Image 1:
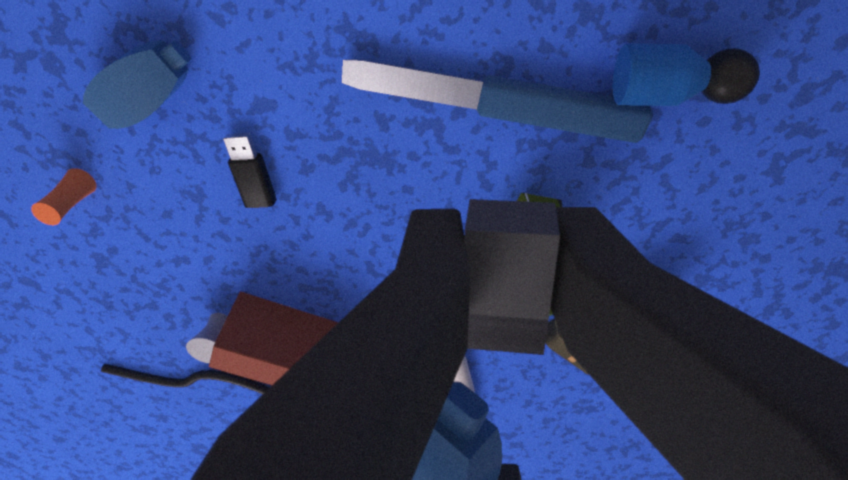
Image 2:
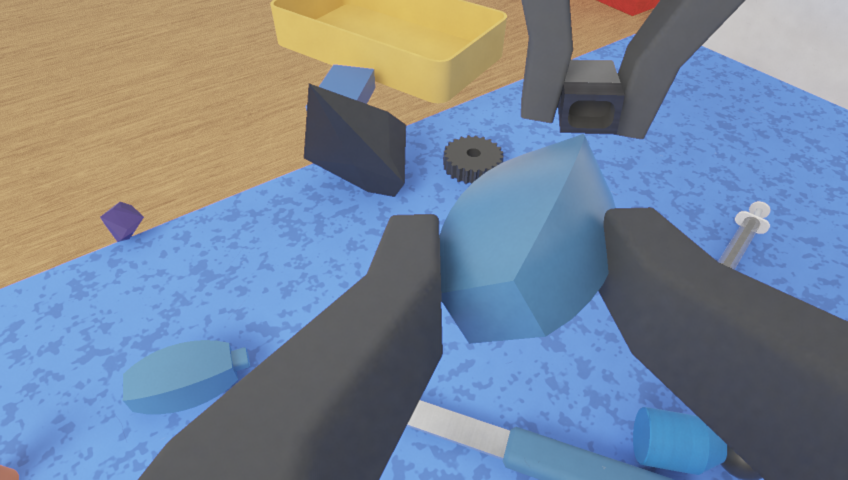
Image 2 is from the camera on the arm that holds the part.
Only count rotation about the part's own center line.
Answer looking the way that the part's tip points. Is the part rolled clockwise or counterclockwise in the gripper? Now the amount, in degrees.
31 deg counterclockwise
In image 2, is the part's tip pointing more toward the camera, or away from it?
away
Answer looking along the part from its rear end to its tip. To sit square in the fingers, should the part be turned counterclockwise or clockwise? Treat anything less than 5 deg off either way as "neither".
clockwise
